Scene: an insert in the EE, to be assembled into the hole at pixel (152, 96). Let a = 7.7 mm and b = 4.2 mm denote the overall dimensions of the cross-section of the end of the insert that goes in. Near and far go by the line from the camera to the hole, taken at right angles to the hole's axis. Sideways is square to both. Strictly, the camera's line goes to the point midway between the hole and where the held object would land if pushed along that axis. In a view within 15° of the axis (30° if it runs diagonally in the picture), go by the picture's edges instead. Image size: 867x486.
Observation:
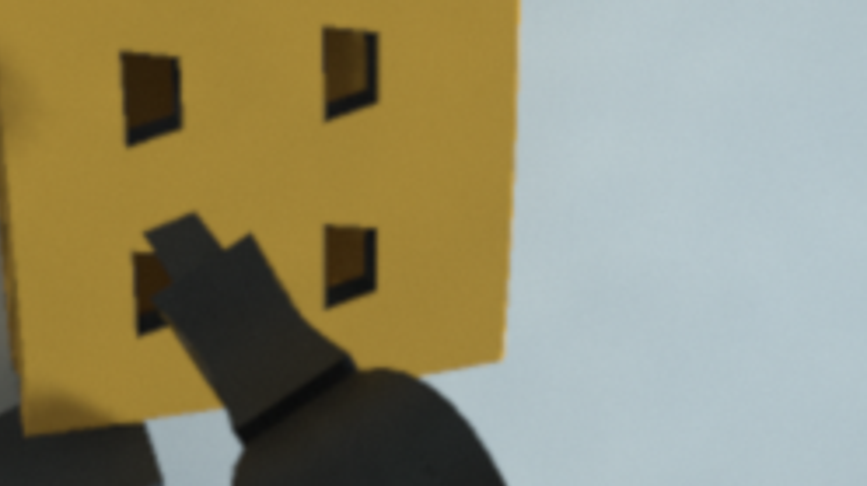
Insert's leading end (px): [188, 252]
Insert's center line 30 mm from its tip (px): [340, 469]
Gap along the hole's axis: 11.4 mm
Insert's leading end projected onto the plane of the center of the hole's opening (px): [159, 190]
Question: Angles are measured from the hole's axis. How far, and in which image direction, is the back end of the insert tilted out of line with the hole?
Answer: 5° to the right
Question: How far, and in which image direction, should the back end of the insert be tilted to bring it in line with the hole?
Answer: 5° to the left
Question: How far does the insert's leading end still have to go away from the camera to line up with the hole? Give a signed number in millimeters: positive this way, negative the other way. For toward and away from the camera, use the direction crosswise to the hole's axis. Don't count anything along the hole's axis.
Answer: -7.7
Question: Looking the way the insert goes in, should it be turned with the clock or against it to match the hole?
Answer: With it
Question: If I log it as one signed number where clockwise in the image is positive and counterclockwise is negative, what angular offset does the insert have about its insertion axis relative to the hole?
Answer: -27°
